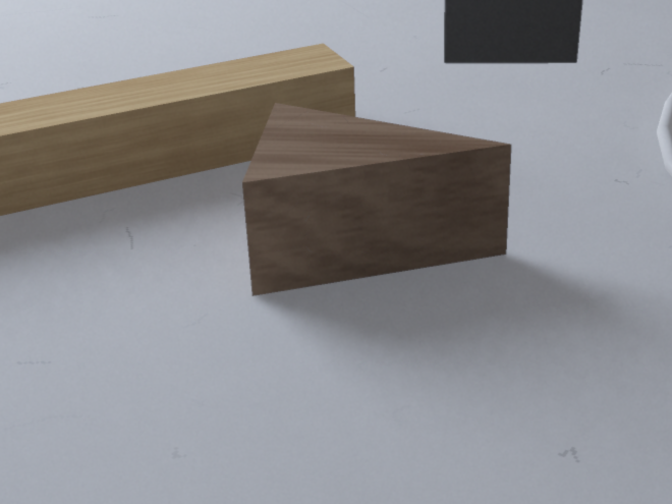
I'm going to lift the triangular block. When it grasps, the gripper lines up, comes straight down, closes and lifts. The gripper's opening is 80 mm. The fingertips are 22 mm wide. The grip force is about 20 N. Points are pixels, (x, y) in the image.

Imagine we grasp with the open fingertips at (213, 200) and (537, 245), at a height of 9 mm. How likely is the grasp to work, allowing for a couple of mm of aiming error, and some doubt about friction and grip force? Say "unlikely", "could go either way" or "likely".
could go either way
